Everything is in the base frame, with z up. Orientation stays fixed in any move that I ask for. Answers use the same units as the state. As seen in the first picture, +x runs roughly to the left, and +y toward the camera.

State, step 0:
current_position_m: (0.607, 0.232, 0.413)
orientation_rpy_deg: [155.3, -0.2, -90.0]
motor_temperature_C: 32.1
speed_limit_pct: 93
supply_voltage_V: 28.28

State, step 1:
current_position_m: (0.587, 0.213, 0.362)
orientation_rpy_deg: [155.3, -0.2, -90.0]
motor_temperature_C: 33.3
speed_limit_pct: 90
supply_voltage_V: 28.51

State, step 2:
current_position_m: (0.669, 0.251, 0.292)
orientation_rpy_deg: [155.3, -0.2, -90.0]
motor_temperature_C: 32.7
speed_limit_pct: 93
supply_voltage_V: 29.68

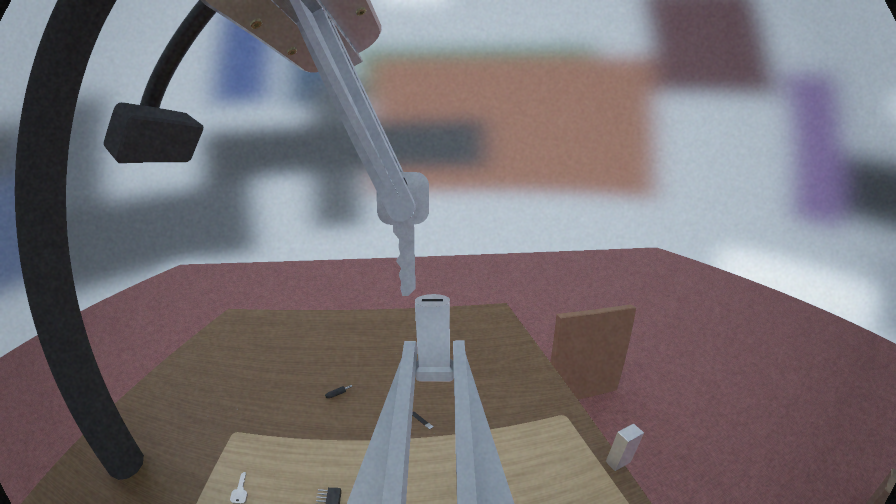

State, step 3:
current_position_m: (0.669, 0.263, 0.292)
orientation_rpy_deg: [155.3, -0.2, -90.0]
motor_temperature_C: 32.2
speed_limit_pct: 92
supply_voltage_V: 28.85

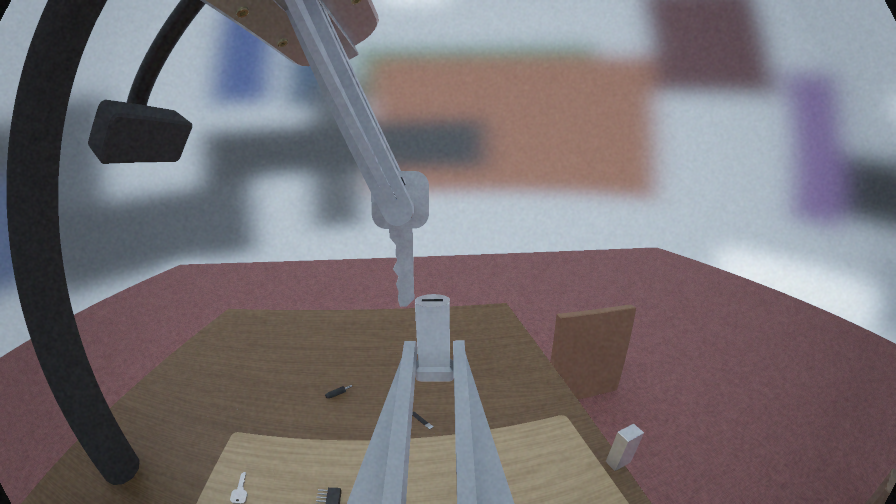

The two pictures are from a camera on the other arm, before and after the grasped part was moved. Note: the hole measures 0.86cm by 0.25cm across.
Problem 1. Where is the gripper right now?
(0.669, 0.263, 0.292)
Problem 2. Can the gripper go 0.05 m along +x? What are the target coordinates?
(0.719, 0.263, 0.292)
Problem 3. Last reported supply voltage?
28.85 V
